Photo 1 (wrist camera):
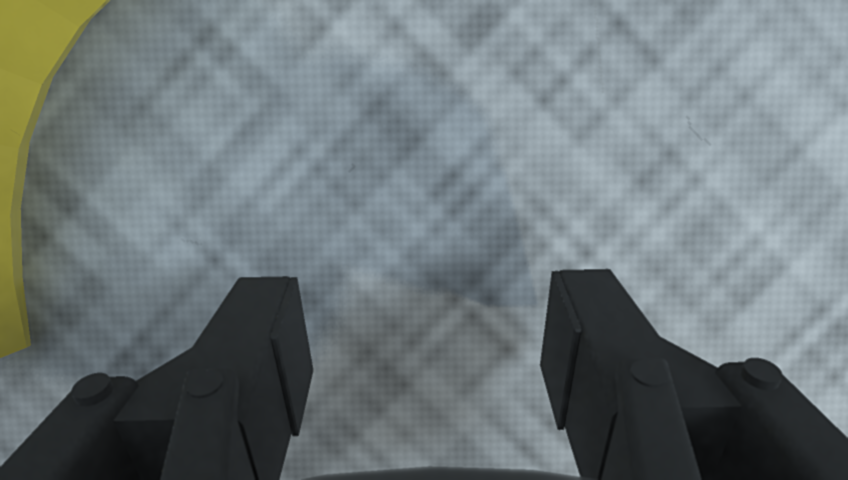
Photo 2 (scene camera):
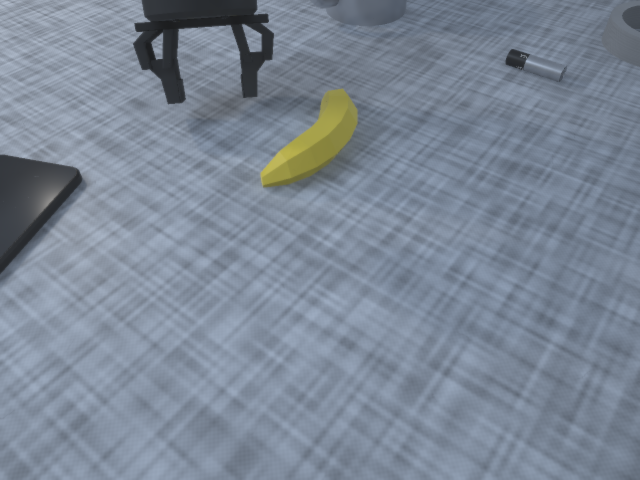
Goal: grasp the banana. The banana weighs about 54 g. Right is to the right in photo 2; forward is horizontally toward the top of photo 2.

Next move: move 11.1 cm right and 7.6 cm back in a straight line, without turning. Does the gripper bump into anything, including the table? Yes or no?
Yes
